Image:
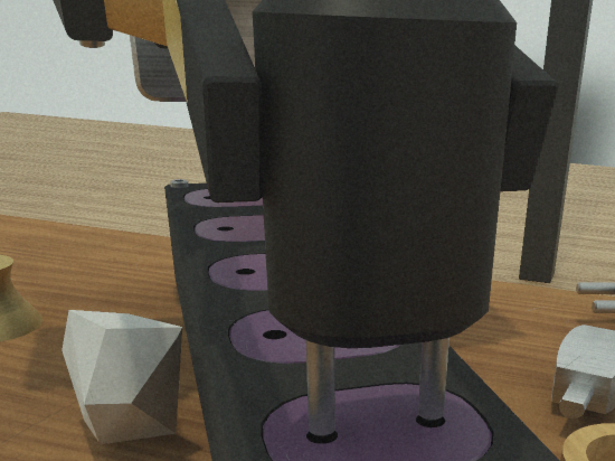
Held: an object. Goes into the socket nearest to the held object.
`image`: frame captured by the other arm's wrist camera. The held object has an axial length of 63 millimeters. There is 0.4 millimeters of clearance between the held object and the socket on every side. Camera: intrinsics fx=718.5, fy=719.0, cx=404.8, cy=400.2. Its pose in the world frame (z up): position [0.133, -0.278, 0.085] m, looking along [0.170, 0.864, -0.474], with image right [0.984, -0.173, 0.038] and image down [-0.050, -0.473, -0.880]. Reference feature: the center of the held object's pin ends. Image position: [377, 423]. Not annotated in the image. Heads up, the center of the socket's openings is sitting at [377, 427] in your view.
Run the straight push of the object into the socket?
Yes. It's lined up and straight, so push it straight in.
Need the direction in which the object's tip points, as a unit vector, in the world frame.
[0.00, 0.00, -1.00]
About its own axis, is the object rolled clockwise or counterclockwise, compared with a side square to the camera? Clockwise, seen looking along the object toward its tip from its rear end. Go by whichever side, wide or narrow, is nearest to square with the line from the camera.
counterclockwise
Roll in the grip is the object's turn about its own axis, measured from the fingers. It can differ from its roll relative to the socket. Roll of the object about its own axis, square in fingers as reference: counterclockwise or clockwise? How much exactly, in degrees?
0.0°
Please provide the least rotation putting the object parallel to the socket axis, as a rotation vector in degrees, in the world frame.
[0, 0, 0]
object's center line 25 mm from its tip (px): [381, 279]
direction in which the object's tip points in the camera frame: [-0.04, 0.88, 0.47]
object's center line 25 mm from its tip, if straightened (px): [381, 279]
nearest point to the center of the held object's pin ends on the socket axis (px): [377, 423]
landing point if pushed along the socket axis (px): [377, 427]
